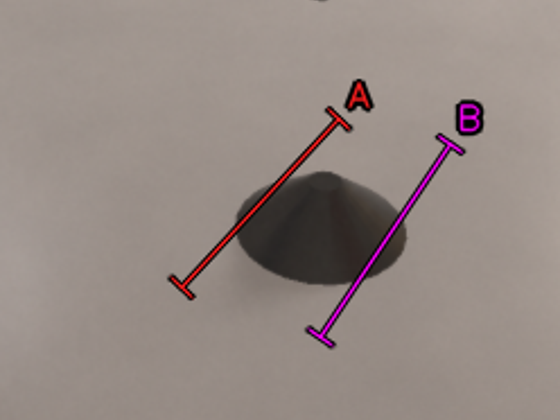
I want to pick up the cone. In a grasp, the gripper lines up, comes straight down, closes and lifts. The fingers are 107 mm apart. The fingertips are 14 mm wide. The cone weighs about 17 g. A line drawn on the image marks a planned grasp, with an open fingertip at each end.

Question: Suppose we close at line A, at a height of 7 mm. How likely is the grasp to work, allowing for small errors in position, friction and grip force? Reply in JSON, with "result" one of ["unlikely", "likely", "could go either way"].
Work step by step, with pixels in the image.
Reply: Open fingertips: [181, 287] and [338, 119]
Way in: clear.
The fingers overlap it by 6 mm from their tips.
They meet a corner or a slope.
That's too steep for friction to hold.
Answer: {"result": "unlikely"}
